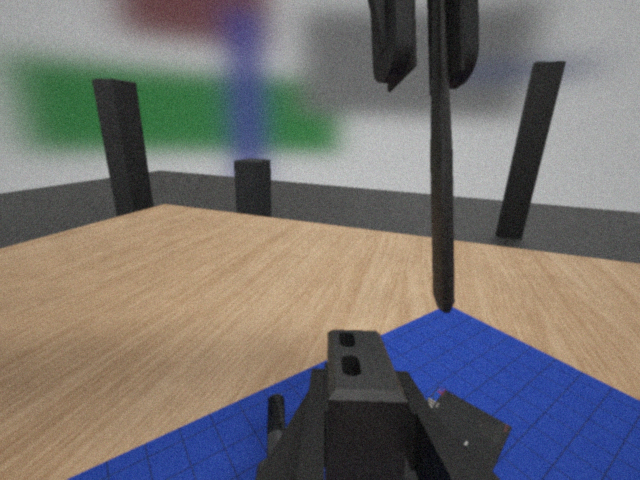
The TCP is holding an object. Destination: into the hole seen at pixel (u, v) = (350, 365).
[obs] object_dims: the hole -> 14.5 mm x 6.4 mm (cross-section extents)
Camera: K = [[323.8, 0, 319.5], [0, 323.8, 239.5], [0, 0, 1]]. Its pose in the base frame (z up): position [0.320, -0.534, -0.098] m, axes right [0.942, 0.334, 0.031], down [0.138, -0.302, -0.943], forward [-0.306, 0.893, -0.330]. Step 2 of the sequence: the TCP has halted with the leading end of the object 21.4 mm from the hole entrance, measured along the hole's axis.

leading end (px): [443, 309]
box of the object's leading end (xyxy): [437, 305, 450, 313]
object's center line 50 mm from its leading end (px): [440, 156]
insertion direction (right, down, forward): [-0.02, 0.99, 0.11]
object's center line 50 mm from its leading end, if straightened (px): [453, 156]
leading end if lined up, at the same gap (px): [352, 305]
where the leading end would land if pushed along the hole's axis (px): [439, 370]

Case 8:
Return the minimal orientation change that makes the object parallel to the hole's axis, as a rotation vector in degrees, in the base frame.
[-2, 4, -1]

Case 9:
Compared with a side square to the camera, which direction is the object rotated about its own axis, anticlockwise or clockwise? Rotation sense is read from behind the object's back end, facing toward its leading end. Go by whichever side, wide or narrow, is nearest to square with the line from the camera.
anticlockwise

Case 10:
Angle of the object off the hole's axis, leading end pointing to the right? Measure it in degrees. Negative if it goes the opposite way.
+4

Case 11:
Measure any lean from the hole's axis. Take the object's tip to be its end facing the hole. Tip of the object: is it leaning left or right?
Right.

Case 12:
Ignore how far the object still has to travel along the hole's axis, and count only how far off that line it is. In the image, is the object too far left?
No

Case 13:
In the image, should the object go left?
Yes

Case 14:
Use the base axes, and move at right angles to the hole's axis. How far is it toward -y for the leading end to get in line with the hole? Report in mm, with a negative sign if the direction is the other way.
+7.6

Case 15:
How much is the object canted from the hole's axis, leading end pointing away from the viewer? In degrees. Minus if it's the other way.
+1

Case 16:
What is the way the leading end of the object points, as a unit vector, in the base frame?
[0.16, -0.17, -0.97]

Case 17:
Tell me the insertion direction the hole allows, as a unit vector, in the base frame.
[0.08, -0.21, -0.97]

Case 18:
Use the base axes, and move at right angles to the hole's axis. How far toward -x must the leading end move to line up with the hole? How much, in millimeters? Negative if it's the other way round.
+29.1

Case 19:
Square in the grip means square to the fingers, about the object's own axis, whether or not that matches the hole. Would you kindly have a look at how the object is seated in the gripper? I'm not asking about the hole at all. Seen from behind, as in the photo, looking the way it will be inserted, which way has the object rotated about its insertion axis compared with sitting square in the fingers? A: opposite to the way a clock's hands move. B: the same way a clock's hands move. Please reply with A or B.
B

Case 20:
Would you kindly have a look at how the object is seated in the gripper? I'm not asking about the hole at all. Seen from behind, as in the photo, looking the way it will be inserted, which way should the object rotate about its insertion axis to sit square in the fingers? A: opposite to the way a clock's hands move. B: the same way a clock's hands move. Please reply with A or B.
A
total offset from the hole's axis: 30.1 mm
